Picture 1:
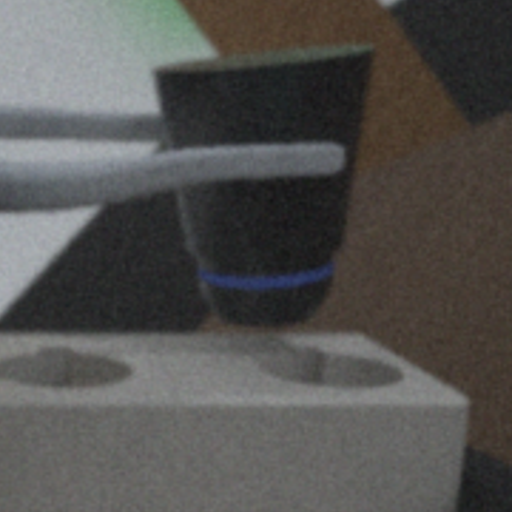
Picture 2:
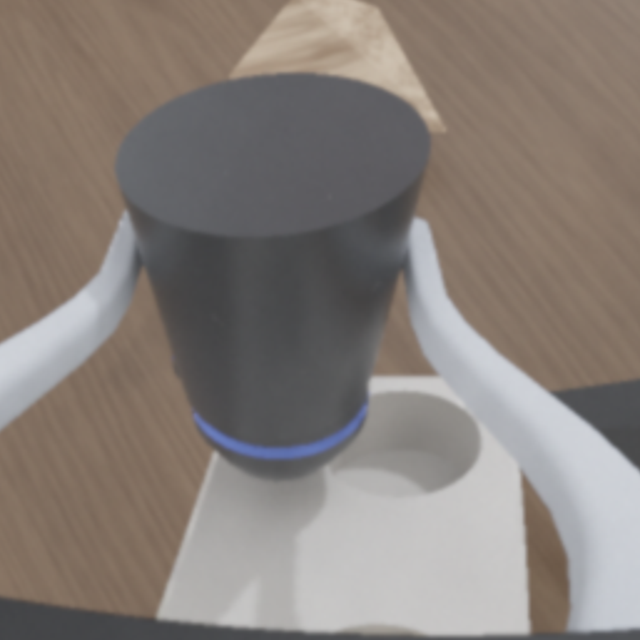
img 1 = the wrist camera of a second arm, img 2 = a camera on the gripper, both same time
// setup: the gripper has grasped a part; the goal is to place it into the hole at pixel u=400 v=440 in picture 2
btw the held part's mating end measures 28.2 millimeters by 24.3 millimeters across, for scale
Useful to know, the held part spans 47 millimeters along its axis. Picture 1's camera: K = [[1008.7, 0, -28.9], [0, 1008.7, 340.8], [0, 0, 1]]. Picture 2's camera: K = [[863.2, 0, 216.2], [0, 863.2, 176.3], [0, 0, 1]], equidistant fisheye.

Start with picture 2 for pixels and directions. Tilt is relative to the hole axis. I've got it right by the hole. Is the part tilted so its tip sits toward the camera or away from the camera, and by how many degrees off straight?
Tip away from the camera, 7°
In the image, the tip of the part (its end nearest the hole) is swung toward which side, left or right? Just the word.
left
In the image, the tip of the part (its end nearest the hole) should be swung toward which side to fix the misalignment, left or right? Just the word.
right
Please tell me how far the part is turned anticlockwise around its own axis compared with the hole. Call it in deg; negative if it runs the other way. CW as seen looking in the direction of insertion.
-24
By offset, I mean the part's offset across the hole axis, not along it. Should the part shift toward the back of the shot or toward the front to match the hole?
Toward the back
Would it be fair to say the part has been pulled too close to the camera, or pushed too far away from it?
pulled
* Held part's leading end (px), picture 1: [266, 312]
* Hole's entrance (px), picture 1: [329, 369]
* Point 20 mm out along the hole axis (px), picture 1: [338, 255]
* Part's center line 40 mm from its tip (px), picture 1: [260, 97]
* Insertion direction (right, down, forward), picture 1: [0.00, 0.97, 0.23]
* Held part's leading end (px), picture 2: [279, 431]
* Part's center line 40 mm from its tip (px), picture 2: [276, 193]
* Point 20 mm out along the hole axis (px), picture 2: [402, 331]
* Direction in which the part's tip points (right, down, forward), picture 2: [0.05, 0.86, 0.52]
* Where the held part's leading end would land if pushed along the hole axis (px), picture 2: [282, 465]
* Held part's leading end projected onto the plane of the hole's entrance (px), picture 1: [264, 346]
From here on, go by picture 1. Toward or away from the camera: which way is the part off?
Away from the camera
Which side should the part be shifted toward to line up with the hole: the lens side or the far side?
the lens side
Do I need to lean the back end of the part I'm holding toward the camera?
No.
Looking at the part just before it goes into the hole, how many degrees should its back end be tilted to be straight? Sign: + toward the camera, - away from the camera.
-7°
